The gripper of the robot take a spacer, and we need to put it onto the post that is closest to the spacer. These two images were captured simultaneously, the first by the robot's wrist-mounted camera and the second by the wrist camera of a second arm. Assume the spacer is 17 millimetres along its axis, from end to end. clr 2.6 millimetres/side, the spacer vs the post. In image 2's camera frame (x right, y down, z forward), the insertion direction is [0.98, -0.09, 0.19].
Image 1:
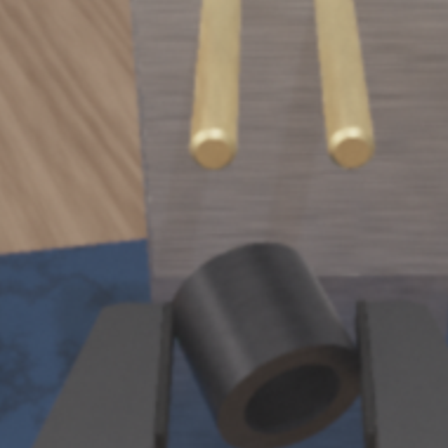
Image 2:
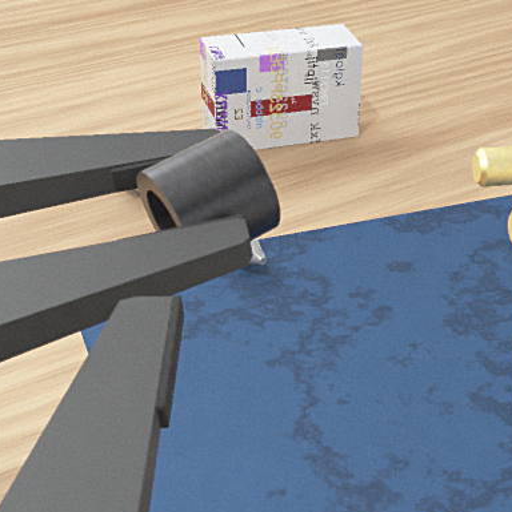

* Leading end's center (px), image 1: (239, 296)
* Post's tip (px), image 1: (213, 152)
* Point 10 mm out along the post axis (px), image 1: (211, 185)
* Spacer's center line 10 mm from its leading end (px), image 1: (269, 354)
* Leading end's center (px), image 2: (251, 178)
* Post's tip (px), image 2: (476, 168)
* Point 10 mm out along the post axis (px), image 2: (425, 171)
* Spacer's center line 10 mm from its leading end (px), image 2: (202, 203)
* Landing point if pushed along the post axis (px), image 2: (486, 164)
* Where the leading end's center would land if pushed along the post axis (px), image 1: (242, 133)
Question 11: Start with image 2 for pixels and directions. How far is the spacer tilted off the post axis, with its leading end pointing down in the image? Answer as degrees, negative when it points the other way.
-22.2
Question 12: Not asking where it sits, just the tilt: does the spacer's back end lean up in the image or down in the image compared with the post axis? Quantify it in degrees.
22.2° down
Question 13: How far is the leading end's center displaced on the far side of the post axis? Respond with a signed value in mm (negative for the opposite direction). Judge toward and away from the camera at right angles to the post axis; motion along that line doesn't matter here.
-5.7
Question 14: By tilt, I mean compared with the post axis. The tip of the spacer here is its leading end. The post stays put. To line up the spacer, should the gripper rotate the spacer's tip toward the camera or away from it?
Rotate the tip 13.1° toward the camera.
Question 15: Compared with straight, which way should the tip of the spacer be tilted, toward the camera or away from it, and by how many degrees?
Toward the camera, 13.1°
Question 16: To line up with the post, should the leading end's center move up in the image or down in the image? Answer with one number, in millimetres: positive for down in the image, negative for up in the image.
0.6
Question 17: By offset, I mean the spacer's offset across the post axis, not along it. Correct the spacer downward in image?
Yes
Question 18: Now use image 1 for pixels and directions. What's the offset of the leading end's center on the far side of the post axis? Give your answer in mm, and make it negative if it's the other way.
-3.6
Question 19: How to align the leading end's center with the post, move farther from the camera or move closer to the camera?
Farther
